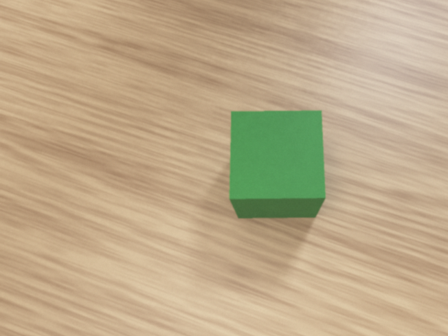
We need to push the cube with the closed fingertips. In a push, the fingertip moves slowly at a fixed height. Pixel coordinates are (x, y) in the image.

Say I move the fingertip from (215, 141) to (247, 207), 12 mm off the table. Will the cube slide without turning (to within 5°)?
No.
